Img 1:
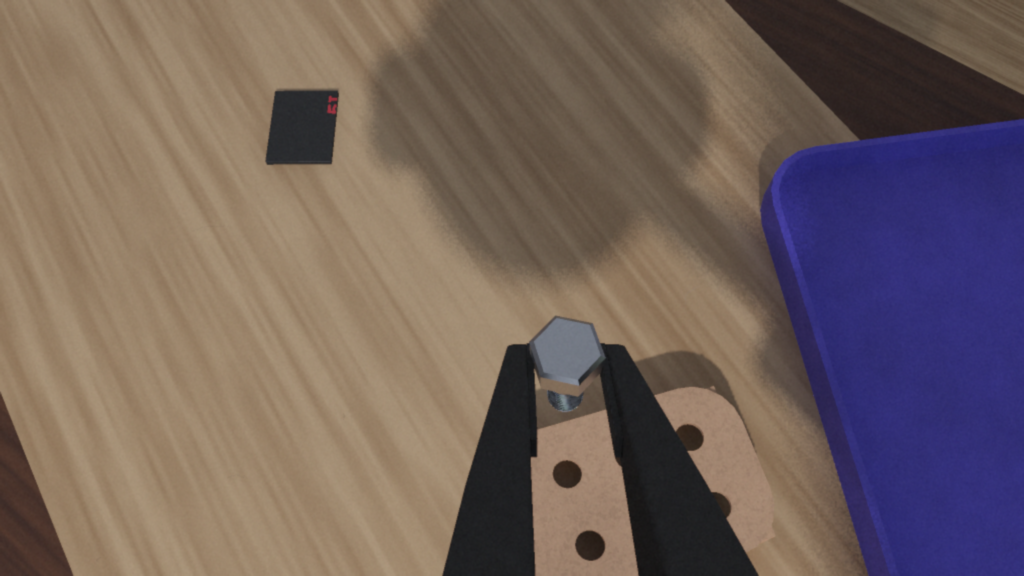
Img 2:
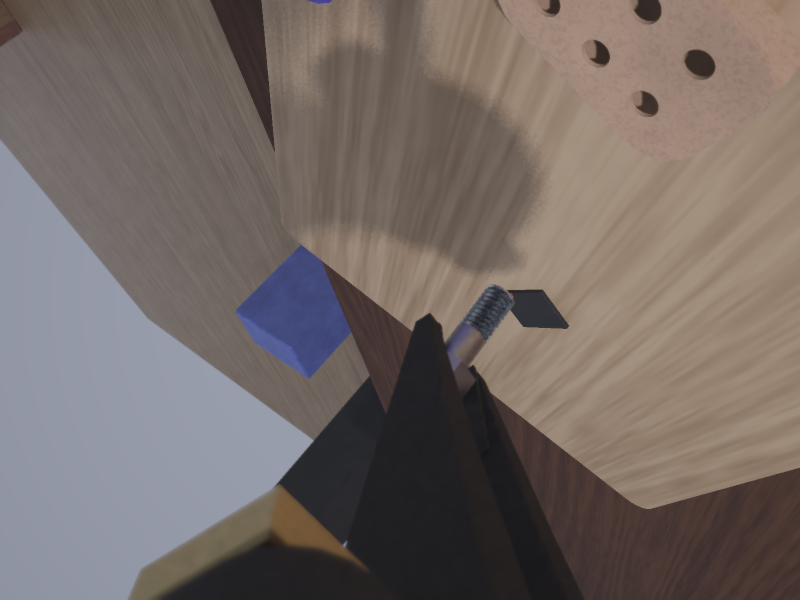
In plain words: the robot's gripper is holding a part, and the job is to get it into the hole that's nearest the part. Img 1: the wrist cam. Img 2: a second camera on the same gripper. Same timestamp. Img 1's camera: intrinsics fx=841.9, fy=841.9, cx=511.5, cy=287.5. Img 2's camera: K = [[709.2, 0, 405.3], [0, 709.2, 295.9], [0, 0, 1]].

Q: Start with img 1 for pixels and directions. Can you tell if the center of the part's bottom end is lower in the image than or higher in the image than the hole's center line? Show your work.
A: Tip at (565, 394), hole at (567, 473)
Gap along the axis ≈ 71.2 mm
Pushed straight in, it lands at (553, 466)
Its miss has a component of 6.8 px up in the image
Scale that way ≈ 3.42 px/mm
Offset = 6.8 / 3.42 = 2.0 mm
Final answer: Higher
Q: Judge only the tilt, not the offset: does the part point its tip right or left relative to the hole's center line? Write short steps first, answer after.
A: Tip at (565, 394)
20 mm back along its center line: (566, 365)
If it were straight, that would be at (570, 364)
The difference has a component of 3.7 px left
At about 5.15 px/mm, that's 3.7 / 5.15 = 0.7 mm
Its back end leans asin(0.7 / 20) = 2° that way, so its tip points right
Final answer: Right
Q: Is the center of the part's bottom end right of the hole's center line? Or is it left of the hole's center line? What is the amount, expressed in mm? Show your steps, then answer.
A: Tip at (565, 394), hole at (567, 473)
Gap along the axis ≈ 71.2 mm
Pushed straight in, it lands at (553, 466)
Its miss has a component of 13.8 px left
Scale that way ≈ 3.42 px/mm
Offset = 13.8 / 3.42 = 4.0 mm
Final answer: 4.0 mm left
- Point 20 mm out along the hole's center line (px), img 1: (571, 457)
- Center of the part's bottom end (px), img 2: (501, 294)
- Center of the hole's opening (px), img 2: (643, 104)
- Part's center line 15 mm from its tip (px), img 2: (466, 341)
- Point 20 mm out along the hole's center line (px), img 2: (606, 149)
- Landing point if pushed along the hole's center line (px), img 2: (645, 117)
